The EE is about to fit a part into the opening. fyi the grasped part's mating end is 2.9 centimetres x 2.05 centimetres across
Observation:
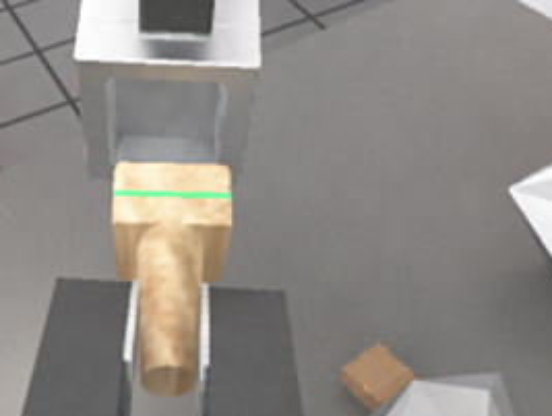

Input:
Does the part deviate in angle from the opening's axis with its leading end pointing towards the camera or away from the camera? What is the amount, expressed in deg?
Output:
towards, 5.2 degrees
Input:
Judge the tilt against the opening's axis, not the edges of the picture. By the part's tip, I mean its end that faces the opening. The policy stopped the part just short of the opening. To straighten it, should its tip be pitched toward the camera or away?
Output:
Its tip should be pitched away from the camera.
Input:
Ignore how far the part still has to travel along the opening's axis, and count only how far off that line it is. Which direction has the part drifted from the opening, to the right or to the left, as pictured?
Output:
It has drifted to the right.
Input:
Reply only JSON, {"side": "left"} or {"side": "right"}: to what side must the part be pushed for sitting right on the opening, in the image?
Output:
{"side": "left"}
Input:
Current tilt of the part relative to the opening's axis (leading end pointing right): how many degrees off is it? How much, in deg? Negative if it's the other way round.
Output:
-1.7
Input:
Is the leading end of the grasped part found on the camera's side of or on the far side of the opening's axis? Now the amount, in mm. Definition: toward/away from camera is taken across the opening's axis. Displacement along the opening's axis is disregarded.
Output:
camera's side, 6.6 mm
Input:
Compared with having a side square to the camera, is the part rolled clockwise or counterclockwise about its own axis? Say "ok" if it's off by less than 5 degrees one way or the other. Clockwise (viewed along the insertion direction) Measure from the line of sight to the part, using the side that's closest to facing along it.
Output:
ok
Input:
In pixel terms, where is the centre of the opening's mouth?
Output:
(164, 129)
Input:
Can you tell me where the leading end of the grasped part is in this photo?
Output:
(170, 197)
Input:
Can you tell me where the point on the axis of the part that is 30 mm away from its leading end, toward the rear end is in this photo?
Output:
(168, 352)
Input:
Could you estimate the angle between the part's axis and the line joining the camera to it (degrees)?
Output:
64.6 degrees
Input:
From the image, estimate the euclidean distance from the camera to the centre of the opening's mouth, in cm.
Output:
17.2 cm
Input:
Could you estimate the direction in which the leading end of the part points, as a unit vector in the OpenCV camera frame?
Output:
[0.03, -0.88, 0.48]
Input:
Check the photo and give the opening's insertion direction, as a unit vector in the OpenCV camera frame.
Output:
[0.06, -0.83, 0.56]
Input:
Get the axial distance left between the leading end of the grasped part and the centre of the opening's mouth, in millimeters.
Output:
20.7 mm
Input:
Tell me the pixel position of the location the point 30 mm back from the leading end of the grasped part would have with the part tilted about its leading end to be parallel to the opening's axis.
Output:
(163, 347)
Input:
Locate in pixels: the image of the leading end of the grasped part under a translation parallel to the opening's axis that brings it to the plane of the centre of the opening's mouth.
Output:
(175, 111)
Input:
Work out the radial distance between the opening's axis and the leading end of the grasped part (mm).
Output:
6.9 mm
